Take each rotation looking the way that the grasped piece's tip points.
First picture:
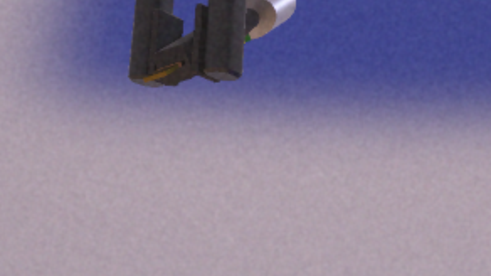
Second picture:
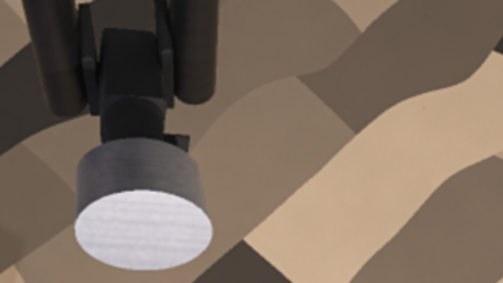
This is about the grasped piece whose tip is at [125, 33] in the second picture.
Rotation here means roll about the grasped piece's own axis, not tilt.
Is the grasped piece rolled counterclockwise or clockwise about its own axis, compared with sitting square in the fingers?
clockwise
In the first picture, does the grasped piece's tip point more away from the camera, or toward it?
toward
